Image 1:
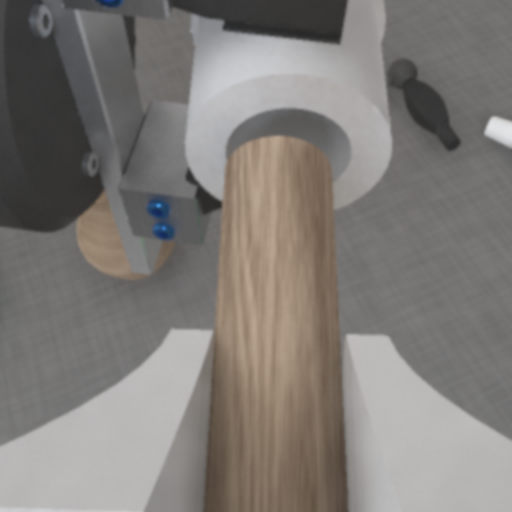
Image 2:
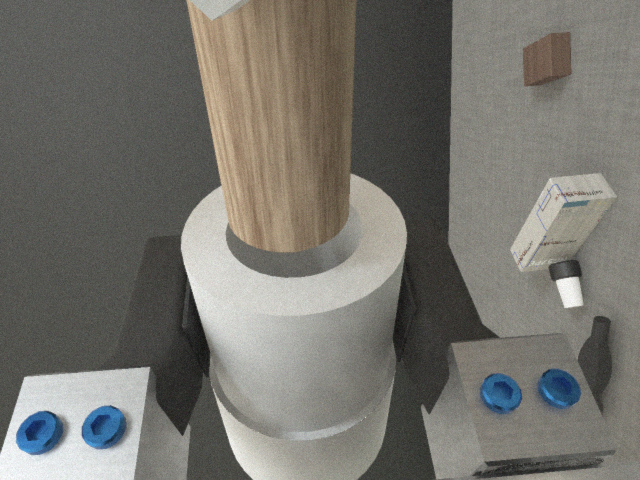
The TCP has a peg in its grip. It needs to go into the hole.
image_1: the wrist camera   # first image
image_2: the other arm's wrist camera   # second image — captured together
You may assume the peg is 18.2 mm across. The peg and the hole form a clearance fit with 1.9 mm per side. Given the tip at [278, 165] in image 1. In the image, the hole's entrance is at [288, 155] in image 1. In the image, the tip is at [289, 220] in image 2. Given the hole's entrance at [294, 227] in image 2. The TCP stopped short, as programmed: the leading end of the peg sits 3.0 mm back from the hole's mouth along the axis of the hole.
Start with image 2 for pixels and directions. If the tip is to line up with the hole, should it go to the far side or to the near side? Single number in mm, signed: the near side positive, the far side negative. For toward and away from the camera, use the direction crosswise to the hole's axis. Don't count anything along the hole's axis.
-1.7
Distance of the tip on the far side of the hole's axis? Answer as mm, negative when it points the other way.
-1.7
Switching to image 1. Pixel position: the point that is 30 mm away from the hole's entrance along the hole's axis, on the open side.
[288, 304]
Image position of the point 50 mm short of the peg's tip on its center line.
[276, 454]
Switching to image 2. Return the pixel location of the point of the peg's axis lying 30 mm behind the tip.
[273, 14]
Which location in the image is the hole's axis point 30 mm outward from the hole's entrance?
[281, 36]
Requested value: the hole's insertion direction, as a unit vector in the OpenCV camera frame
[0.01, 0.74, 0.68]
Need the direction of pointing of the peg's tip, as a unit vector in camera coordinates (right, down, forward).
[0.01, 0.74, 0.68]
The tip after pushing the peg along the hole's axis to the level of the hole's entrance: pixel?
[290, 235]
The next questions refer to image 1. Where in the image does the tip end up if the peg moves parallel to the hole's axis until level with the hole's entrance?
[278, 152]
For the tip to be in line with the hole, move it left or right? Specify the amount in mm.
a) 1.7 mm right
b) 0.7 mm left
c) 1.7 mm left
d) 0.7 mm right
a
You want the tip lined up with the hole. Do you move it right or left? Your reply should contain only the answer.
right
